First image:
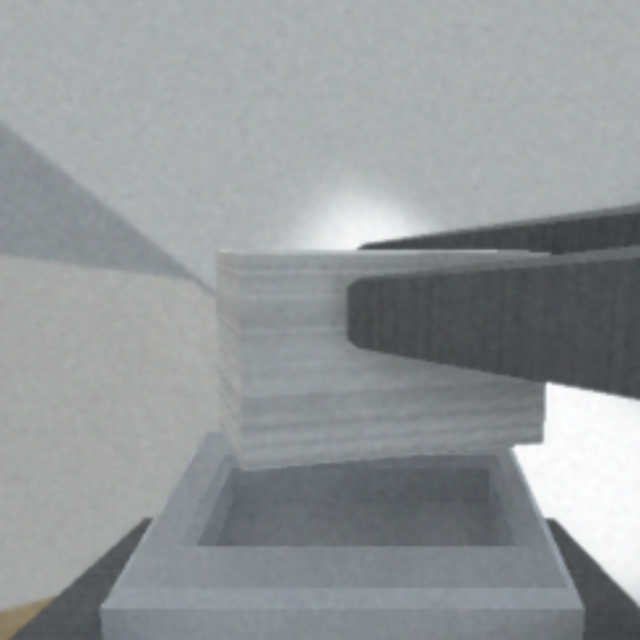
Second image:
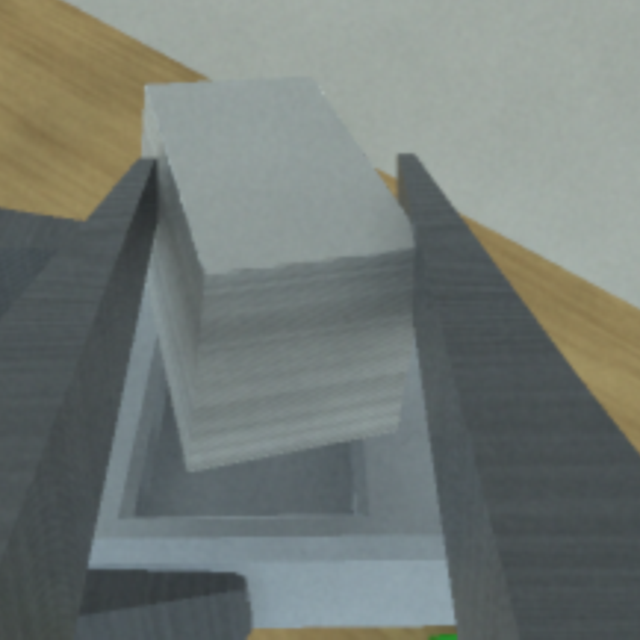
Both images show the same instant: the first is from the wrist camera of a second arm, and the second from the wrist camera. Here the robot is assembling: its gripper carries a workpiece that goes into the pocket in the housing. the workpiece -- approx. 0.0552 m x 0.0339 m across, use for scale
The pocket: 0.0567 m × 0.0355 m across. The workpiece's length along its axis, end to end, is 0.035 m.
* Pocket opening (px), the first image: x=358, y=495
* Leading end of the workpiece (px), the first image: x=373, y=433
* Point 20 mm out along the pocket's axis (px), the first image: x=357, y=399
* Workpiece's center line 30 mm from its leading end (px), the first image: x=374, y=278
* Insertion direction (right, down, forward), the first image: [0.00, 0.97, 0.23]
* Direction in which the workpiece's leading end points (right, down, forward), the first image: [0.00, 0.99, 0.12]
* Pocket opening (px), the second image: x=253, y=368
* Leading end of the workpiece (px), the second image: x=250, y=323
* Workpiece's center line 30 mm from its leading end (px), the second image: x=266, y=180
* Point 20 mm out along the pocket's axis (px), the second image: x=250, y=280
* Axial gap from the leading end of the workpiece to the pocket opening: 13.0 mm
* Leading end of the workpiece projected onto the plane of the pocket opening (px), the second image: x=253, y=381
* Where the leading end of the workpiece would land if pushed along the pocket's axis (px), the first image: x=373, y=495

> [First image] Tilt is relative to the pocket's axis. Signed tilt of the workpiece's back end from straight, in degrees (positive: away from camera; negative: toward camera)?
+7°

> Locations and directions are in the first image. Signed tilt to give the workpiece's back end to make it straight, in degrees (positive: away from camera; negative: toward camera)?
-7°

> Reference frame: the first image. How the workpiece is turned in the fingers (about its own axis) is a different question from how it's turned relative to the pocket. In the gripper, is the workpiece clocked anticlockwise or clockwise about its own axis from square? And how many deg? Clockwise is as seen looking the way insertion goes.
Anticlockwise, 18 degrees

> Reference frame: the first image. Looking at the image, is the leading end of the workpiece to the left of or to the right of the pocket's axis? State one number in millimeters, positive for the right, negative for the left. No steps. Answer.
3.0

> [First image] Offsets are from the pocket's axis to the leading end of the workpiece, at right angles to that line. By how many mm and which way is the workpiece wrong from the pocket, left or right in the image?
3.0 mm right

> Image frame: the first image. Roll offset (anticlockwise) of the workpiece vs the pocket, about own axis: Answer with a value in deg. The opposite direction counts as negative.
18
